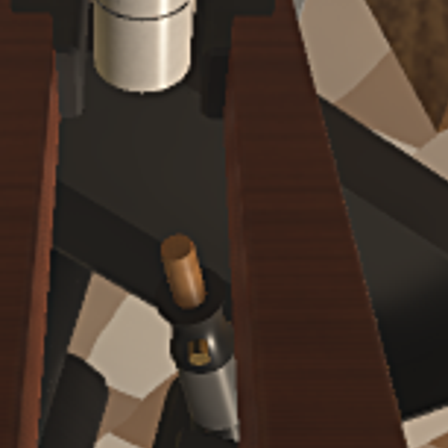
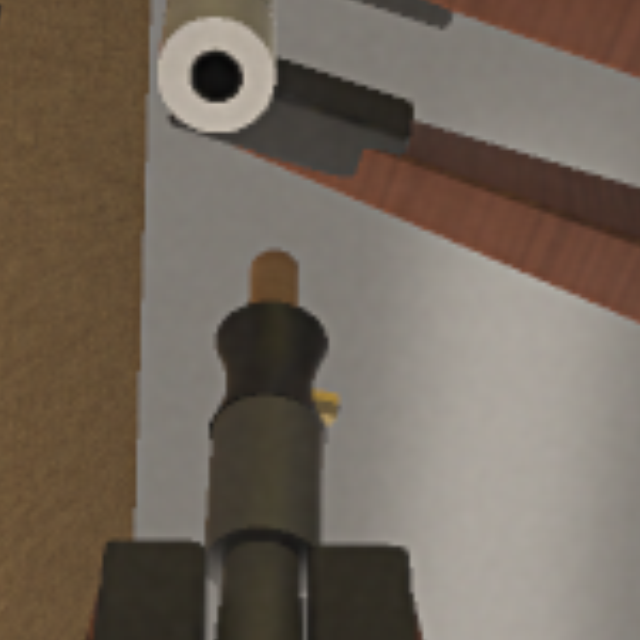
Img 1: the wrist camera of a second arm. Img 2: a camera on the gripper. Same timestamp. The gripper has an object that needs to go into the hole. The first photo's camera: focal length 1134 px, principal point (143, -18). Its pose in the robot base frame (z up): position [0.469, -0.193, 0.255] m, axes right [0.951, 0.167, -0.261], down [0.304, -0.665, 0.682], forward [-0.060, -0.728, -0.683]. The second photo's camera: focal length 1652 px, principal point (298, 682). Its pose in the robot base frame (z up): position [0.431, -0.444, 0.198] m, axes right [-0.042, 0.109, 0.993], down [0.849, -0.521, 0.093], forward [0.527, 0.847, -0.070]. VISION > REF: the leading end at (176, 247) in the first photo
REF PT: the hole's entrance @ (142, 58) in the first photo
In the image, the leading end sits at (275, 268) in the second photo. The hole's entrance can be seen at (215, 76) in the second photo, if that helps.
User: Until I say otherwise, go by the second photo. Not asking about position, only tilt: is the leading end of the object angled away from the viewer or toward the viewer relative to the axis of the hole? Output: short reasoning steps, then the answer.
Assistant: Leading end at (275, 268)
30 mm back along its center line: (262, 551)
If it were straight, that would be at (272, 485)
The difference has a component of 72.2 px away from the viewer
At about 11.34 px/mm, that's 72.2 / 11.34 = 6.4 mm
Its back end leans asin(6.4 / 30) = 12° that way, so its leading end points toward the viewer
Final answer: toward
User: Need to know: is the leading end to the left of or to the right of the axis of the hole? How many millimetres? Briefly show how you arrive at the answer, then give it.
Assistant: Leading end at (275, 268), hole at (215, 76)
Gap along the axis ≈ 23.6 mm
Pushed straight in, it lands at (276, 140)
Its miss has a component of 62.9 px to the right
Scale that way ≈ 10.95 px/mm
Offset = 62.9 / 10.95 = 5.7 mm
Final answer: 5.7 mm right
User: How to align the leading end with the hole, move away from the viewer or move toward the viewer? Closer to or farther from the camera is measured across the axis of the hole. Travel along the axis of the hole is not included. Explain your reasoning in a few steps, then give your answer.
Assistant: The second photo: leading end at (275, 268), hole at (215, 76)
The first photo: leading end at (176, 247), hole at (142, 58)
Let g be the gap along the axis, d the offset away from the second photo's camera, and s the offset to the right in the second photo
s ≈ 5.7 mm
In the second photo it looks 14.3 mm out along the axis: 0.39 g + 0.92 d - 0.04 s = 14.3
In the first photo it looks 22.2 mm out along the axis: 0.75 g + 0.14 d + 0.65 s = 22.2
Solving: g = 23.6 mm, d = 5.8 mm
Final answer: toward
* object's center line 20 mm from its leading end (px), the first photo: (205, 350)
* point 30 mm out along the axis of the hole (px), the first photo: (140, 236)
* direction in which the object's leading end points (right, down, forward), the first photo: [-0.20, -0.79, -0.57]
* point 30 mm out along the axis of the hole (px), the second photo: (203, 238)
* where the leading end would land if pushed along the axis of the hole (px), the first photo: (182, 102)
